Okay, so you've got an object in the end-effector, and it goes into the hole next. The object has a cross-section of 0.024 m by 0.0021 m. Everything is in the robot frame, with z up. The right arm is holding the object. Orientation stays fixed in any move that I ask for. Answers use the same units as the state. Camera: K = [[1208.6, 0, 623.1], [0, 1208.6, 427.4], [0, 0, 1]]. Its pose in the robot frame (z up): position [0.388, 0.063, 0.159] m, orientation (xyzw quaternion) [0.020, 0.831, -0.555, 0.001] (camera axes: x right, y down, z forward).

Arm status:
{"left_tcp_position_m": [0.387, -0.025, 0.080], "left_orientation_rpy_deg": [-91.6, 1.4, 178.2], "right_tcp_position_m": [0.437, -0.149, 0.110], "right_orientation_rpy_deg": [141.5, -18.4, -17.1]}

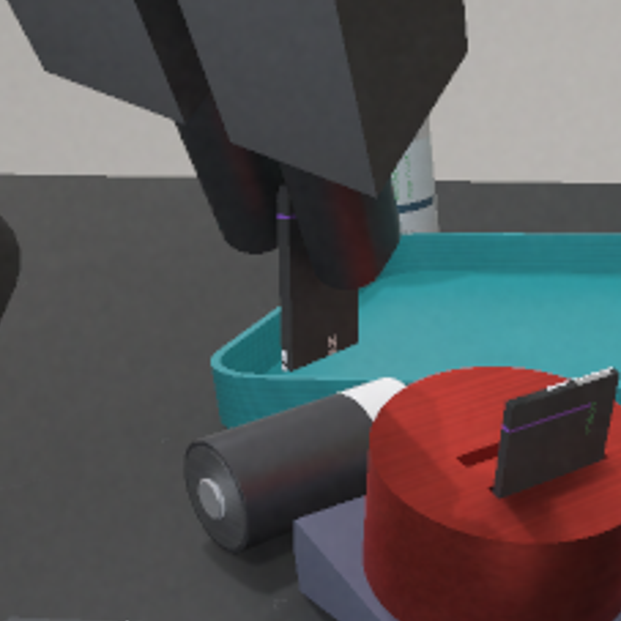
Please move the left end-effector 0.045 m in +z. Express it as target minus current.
[0.000, 0.000, 0.045]
